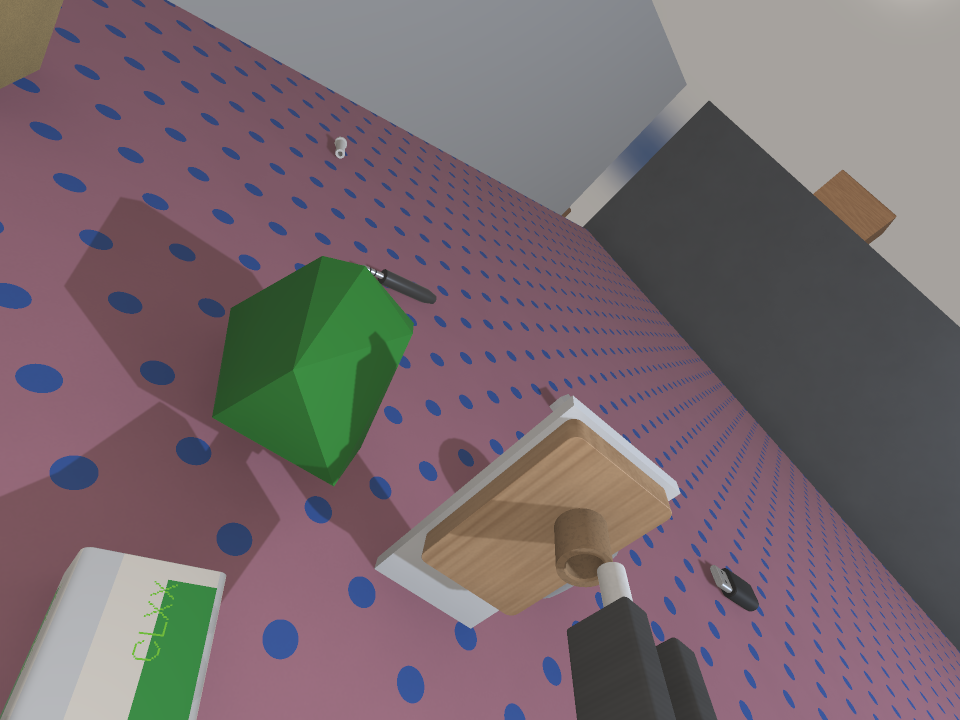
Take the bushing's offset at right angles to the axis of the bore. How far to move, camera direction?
1.1 mm away from the camera.
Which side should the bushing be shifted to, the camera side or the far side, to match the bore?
The far side, 1.1 mm.
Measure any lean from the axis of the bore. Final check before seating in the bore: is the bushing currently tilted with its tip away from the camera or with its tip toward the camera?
It is tilted with its tip 4.0° toward the camera.
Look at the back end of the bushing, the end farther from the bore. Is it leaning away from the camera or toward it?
Away
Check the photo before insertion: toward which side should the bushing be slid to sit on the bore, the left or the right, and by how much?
The left, 6.1 mm
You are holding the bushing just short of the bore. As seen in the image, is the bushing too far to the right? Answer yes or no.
Yes
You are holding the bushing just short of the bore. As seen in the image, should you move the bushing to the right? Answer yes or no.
No
